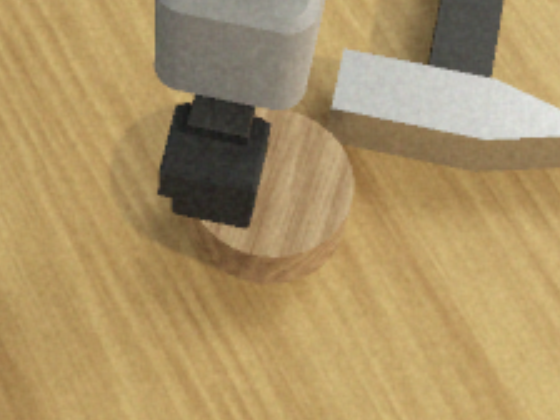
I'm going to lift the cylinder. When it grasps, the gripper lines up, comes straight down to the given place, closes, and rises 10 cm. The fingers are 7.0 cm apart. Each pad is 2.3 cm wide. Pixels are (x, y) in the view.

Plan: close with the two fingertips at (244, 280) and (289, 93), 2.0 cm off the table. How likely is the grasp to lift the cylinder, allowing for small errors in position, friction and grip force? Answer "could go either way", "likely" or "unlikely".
could go either way
